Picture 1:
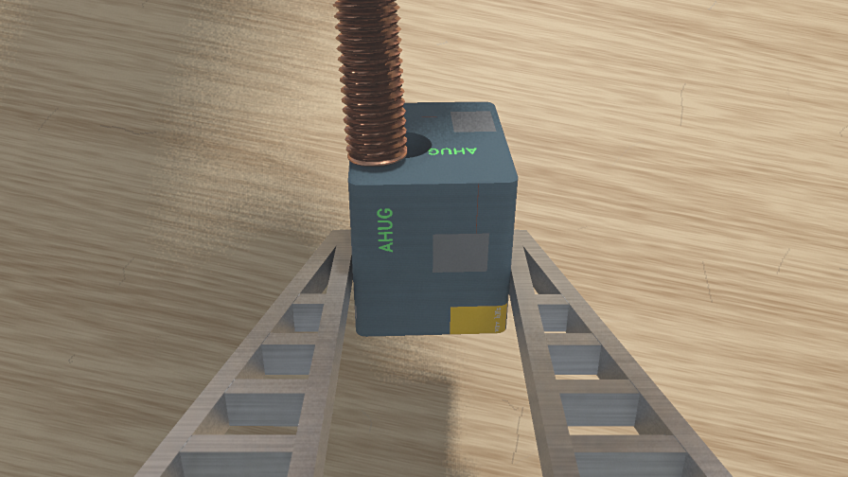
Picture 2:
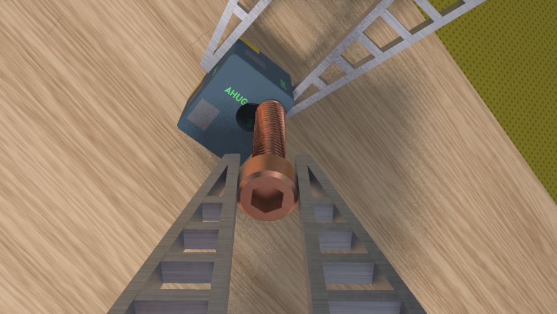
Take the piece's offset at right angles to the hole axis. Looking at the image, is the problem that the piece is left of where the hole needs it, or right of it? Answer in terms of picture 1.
It's left of it.

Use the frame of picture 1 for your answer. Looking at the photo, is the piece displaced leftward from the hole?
Yes

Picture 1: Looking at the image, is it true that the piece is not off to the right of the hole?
Yes

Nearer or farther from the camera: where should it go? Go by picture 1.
farther

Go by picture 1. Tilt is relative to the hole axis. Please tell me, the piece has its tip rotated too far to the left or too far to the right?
Too far to the right.

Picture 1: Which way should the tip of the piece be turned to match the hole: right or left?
Left

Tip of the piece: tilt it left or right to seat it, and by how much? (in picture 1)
Left by 2.4°

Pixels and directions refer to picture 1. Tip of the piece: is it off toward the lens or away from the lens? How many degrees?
Toward the lens, 5.6°
